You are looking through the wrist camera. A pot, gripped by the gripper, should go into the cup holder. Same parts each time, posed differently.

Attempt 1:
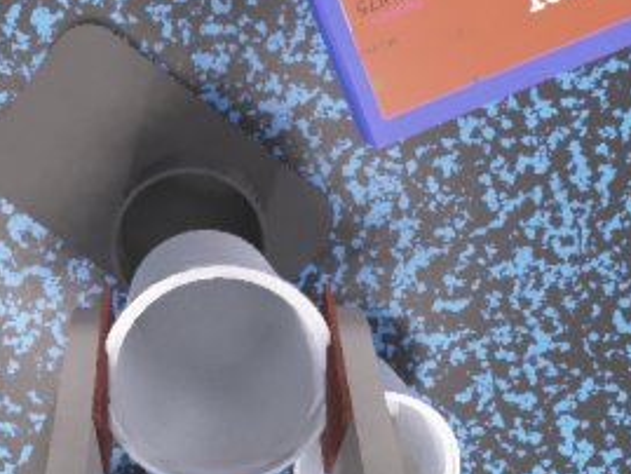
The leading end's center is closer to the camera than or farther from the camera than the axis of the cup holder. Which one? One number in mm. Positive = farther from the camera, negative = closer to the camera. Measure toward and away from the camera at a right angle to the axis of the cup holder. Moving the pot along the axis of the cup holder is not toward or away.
6.1

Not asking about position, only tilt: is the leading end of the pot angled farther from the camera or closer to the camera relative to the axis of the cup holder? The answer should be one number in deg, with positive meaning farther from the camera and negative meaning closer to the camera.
-2

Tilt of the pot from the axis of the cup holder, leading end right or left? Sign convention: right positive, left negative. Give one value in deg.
-3

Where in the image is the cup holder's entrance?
[189, 246]

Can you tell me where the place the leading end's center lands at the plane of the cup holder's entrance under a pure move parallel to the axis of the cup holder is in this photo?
[201, 271]

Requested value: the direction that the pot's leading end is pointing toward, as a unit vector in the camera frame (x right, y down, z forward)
[-0.05, -0.19, 0.98]

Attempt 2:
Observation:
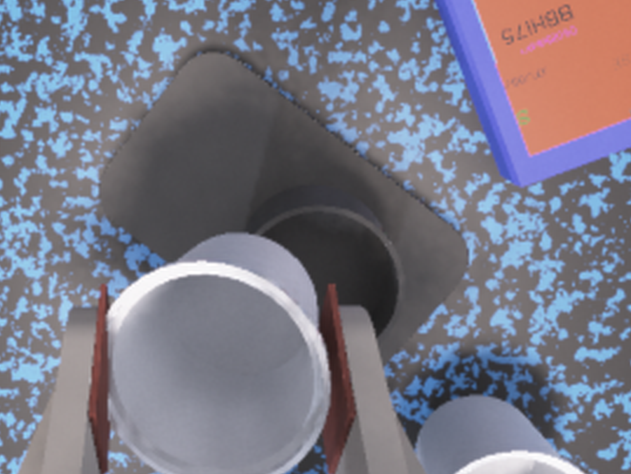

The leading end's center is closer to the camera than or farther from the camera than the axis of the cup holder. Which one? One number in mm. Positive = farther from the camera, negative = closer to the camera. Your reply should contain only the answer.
-1.2

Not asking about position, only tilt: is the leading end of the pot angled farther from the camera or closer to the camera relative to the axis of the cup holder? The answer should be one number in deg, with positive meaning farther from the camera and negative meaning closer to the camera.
1

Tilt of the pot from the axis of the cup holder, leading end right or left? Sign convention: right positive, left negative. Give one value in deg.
7

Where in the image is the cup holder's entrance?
[318, 287]

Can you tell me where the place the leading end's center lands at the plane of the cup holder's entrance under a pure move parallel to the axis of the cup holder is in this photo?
[243, 284]

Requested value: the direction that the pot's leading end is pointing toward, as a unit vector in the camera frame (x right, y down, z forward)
[0.23, -0.15, 0.96]

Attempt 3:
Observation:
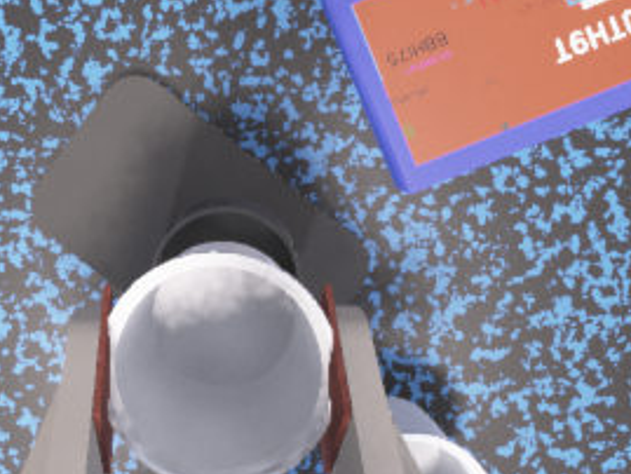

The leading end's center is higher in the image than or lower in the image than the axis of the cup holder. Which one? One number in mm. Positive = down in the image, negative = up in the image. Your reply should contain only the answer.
0.7

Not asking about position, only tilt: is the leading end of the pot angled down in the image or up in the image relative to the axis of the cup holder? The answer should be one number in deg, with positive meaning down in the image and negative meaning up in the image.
0

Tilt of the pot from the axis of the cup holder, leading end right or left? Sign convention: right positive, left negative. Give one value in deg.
0

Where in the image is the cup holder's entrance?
[225, 282]

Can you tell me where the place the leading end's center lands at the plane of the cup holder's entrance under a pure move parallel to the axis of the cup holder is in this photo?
[225, 285]

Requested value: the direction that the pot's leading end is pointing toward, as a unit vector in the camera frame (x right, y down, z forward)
[0.08, -0.06, 1.00]

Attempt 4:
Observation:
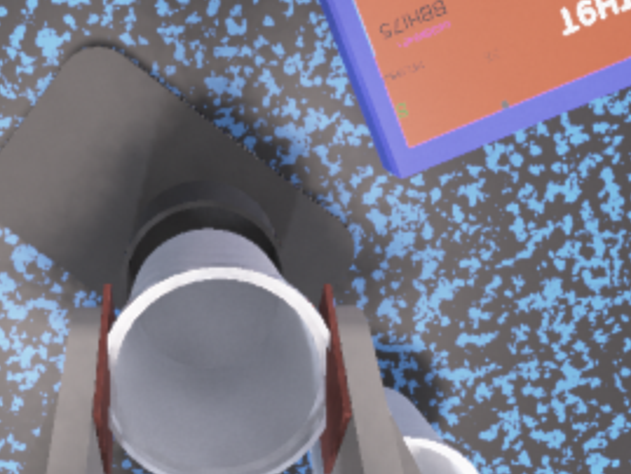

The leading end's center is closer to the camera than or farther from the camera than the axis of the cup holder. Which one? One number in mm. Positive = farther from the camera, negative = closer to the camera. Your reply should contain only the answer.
0.4

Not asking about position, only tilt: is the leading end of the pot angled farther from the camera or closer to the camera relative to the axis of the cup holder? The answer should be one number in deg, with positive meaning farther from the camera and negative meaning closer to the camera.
-2

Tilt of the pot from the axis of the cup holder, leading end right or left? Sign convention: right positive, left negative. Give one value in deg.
-1

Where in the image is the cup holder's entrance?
[205, 283]

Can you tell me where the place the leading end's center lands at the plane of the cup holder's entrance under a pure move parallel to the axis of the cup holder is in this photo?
[206, 285]

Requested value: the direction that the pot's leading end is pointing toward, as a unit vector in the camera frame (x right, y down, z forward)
[-0.03, -0.20, 0.98]

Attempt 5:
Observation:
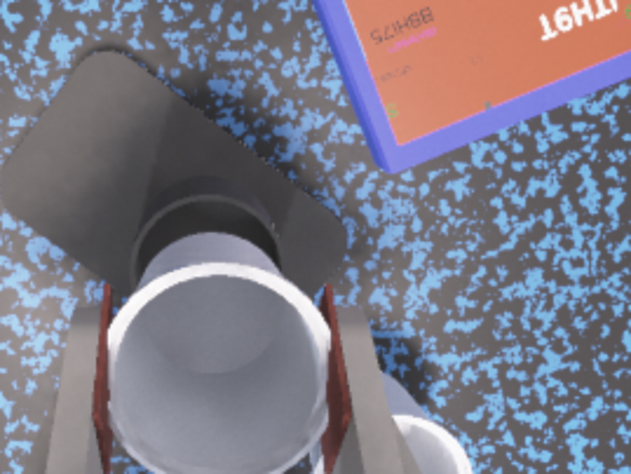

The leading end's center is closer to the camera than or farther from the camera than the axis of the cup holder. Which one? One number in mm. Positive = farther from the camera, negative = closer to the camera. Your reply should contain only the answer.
0.0

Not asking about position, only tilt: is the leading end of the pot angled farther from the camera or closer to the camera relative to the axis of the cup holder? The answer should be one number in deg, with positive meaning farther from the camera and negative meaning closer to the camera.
0

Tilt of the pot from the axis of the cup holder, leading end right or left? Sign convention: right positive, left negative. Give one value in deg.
0

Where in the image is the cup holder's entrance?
[208, 271]

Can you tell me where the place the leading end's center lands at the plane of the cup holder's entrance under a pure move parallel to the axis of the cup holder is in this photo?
[208, 271]

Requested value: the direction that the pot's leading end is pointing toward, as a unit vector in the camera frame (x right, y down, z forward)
[0.00, -0.16, 0.99]

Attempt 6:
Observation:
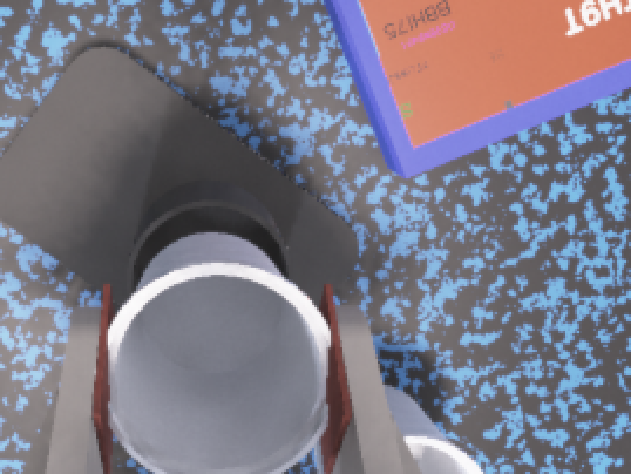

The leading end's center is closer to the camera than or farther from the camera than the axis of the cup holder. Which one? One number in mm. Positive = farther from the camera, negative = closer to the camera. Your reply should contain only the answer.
1.1

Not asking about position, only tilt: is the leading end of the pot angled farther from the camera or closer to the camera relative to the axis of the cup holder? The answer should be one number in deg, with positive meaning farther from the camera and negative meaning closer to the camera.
0

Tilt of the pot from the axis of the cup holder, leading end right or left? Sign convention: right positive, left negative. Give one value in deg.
0

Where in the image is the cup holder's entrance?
[210, 282]

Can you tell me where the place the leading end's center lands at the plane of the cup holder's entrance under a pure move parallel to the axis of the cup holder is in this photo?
[209, 288]

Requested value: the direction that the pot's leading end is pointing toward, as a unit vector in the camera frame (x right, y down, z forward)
[0.00, -0.16, 0.99]
